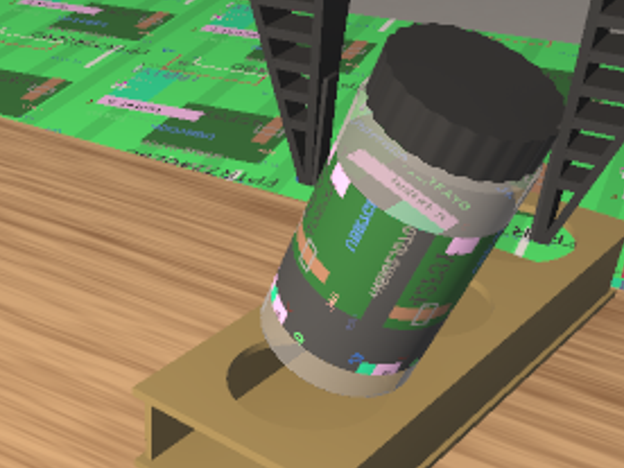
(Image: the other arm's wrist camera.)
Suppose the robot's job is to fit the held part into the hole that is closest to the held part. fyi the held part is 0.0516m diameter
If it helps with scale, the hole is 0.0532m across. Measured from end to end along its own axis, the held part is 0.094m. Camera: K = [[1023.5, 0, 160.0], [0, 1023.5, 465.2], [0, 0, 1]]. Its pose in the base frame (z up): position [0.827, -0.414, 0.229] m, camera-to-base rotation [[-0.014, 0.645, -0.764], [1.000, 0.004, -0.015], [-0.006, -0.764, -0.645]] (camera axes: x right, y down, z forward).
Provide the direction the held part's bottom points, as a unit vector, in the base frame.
[-0.21, -0.25, -0.95]

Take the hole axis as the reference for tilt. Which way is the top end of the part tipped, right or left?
It's tipped right.

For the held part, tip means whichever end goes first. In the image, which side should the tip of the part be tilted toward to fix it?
Right

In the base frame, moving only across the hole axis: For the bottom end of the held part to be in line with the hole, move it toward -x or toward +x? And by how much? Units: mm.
0 mm

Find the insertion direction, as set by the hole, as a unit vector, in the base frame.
[0.00, 0.00, -1.00]

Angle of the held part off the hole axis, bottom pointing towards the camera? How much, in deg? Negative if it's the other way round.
-9.7

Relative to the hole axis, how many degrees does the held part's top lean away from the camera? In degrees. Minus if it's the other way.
-9.7

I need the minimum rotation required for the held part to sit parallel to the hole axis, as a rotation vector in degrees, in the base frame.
[14, -12, 0]

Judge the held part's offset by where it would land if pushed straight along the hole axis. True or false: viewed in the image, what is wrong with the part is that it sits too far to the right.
True

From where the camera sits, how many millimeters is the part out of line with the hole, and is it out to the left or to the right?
8 mm, to the right
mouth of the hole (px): [307, 380]
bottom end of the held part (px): [335, 339]
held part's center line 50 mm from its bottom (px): [402, 217]
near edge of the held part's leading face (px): [326, 390]
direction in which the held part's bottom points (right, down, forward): [-0.24, 0.59, 0.77]
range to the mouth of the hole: 34.1 cm

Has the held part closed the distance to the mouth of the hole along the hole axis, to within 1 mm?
no
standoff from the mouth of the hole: 16 mm
